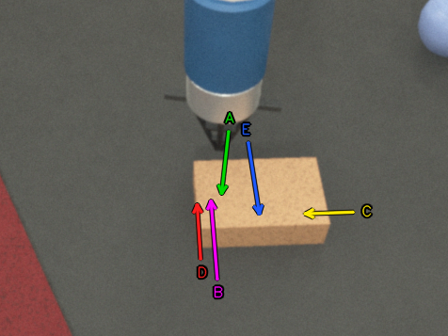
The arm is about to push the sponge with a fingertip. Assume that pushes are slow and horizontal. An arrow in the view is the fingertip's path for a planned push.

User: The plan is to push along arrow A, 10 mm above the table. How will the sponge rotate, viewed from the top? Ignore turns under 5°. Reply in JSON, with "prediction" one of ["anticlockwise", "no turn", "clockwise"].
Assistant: {"prediction": "anticlockwise"}
